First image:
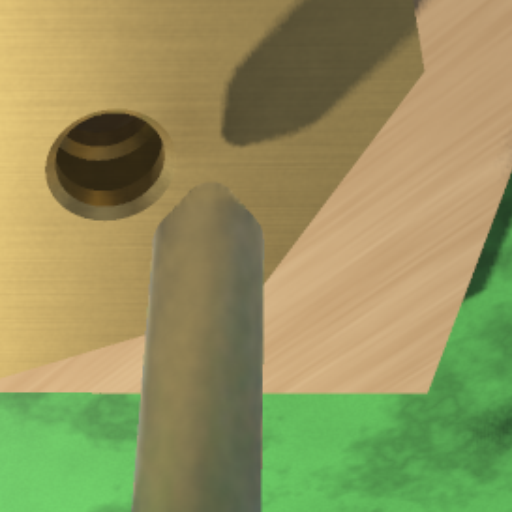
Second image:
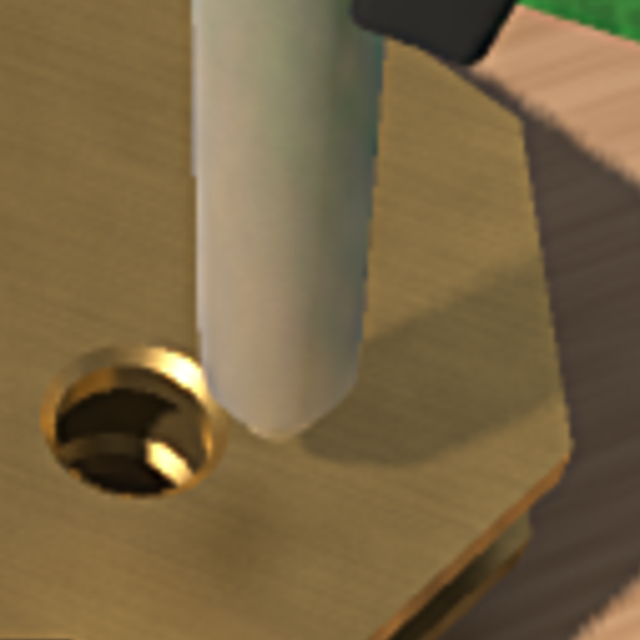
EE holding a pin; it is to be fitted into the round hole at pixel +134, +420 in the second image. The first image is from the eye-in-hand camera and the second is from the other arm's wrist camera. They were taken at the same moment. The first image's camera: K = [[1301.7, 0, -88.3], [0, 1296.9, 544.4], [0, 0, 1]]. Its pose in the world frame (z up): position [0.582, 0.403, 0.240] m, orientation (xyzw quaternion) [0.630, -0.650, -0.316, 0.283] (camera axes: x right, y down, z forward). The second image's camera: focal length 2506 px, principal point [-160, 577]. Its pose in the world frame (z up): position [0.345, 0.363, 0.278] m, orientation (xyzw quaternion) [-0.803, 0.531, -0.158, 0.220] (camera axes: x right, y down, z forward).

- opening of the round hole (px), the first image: [110, 167]
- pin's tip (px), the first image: [209, 200]
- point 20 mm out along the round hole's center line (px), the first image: [121, 260]
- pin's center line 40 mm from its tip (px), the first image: [199, 435]
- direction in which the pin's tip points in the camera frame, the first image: [0.16, -0.81, 0.56]
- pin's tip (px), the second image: [277, 411]
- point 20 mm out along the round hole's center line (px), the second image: [163, 286]
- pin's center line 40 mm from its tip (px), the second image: [286, 115]
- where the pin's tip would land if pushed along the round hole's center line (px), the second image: [262, 463]
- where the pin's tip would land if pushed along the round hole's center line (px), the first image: [202, 164]
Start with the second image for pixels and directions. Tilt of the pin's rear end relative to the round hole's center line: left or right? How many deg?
left, 8°
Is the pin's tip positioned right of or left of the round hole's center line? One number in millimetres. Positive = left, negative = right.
-12
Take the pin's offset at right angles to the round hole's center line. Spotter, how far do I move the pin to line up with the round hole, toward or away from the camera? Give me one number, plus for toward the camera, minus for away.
-1 mm
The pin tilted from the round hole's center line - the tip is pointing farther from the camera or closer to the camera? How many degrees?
farther, 4°
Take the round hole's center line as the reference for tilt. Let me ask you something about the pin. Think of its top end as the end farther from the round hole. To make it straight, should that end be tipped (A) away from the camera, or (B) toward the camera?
A
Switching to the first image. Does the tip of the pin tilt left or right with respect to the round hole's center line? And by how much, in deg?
right, 8°
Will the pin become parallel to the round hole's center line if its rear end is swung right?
yes
